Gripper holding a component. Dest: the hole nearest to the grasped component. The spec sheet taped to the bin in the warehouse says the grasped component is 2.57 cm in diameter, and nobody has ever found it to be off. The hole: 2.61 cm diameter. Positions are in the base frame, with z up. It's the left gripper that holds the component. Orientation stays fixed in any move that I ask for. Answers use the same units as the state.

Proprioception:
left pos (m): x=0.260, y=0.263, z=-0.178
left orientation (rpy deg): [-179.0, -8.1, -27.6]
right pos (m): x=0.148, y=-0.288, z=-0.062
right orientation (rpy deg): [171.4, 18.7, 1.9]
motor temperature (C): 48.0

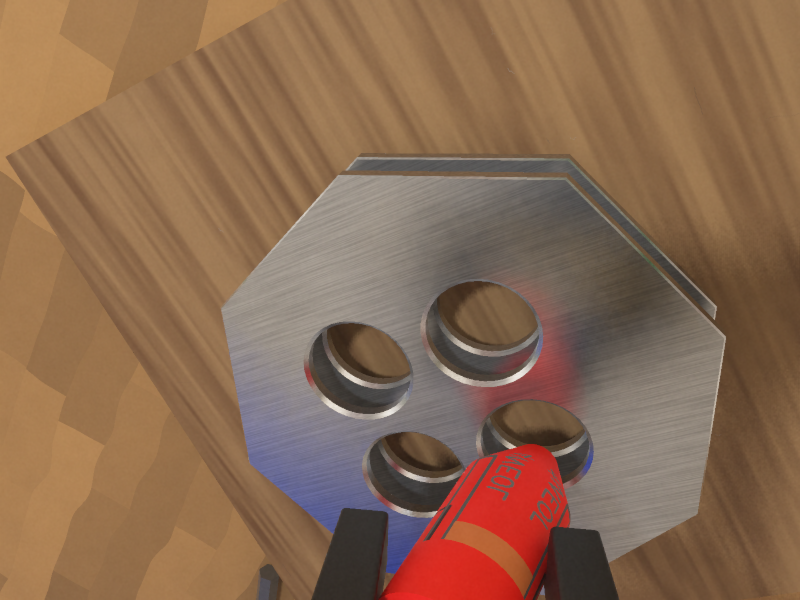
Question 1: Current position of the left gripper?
x=0.260, y=0.263, z=-0.178

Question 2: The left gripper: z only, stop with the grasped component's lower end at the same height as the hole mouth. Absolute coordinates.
x=0.260, y=0.263, z=-0.181

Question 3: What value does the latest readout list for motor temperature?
48.0 C
